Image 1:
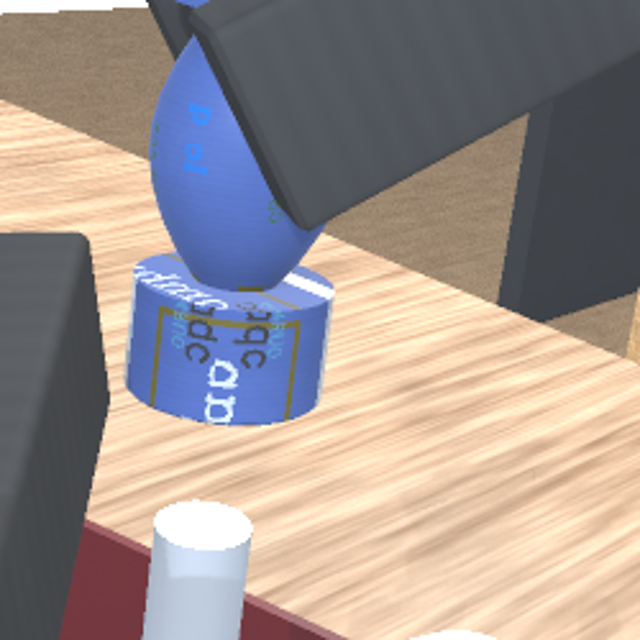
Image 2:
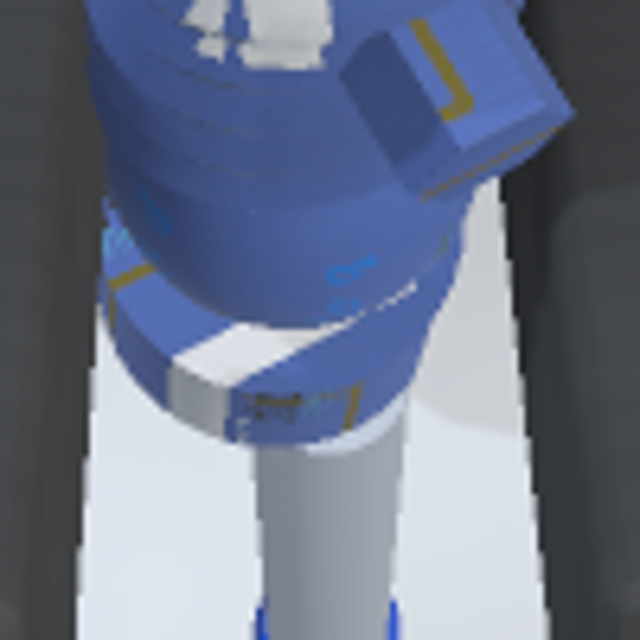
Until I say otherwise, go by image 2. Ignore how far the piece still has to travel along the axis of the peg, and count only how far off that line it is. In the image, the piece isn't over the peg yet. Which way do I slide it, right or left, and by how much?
Right, 2 mm
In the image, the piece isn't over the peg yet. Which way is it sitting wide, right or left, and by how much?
Left, 2 mm
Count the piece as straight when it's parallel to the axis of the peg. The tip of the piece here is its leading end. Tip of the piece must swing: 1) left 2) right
2
